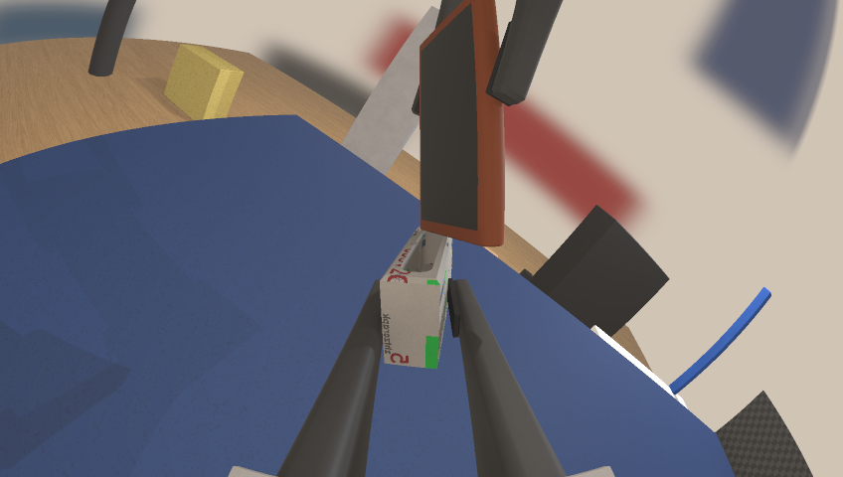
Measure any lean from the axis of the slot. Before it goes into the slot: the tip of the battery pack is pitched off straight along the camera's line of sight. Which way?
Toward the lens
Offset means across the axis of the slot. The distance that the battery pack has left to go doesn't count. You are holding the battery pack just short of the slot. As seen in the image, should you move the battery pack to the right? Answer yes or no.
No
